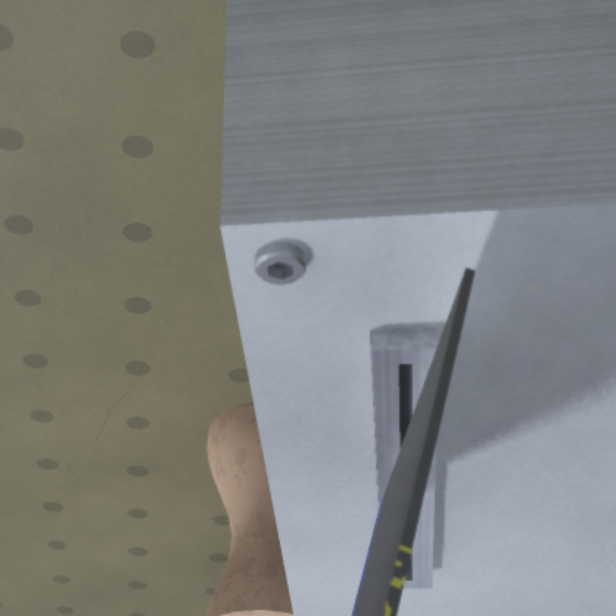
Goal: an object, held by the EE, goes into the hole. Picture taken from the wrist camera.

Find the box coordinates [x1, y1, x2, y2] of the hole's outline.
[398, 368, 412, 577]
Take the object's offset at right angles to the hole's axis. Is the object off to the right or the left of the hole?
It's off to the right.
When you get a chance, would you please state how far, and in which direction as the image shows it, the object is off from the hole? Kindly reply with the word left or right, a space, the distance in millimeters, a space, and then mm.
right 2.6 mm
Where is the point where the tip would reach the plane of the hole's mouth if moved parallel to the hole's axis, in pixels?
(416, 394)
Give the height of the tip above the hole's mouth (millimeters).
1.8 mm
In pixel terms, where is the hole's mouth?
(406, 487)
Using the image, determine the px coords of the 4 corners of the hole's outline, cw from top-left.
(398, 368), (412, 368), (412, 577), (402, 577)
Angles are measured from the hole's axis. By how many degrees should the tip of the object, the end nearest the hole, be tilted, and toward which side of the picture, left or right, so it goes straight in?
19° to the left
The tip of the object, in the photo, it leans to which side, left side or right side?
right
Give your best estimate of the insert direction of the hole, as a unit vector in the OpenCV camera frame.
[0.08, -0.67, 0.74]
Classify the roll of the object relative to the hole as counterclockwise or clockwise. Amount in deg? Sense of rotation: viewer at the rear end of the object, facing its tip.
clockwise, 10 degrees
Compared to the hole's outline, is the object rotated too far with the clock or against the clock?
with
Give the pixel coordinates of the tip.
(418, 409)
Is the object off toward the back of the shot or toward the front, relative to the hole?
Toward the front
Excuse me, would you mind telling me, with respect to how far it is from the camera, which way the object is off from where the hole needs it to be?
Too near the camera
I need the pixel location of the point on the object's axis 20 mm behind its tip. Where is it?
(376, 583)
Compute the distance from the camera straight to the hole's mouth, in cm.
14.0 cm
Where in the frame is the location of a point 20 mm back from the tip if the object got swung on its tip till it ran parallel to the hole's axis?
(444, 594)
